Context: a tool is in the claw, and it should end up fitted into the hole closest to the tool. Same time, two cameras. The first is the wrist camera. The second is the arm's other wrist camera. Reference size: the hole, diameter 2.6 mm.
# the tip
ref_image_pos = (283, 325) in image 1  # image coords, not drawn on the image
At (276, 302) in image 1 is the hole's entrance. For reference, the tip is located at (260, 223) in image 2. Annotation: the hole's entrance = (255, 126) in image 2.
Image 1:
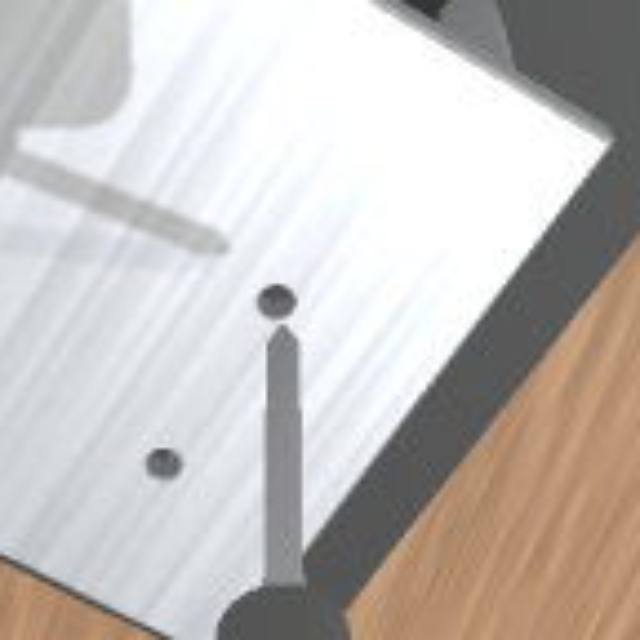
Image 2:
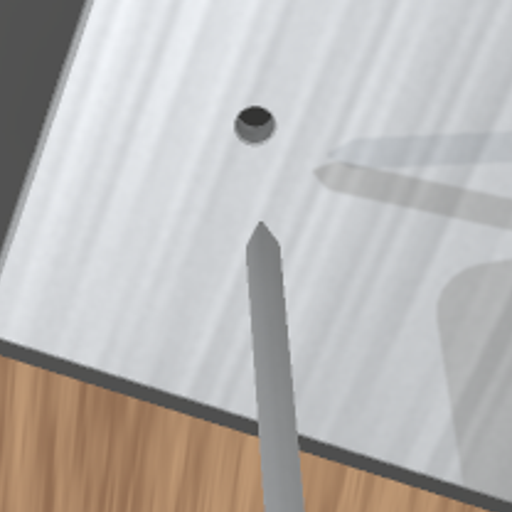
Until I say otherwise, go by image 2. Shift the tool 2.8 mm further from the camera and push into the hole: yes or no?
No. That move goes the wrong way. Tilt the tool's rear end 2 degrees to the left and 3 degrees nearer to the camera, pivoting on its tip. Move the tool 2.8 mm nearer to the camera. Then guide it straight in.
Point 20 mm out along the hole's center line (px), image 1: (285, 443)
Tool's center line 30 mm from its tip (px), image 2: (282, 485)
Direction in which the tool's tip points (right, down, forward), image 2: [-0.04, -0.66, 0.75]
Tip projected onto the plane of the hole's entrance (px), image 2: (260, 164)
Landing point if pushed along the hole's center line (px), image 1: (279, 266)
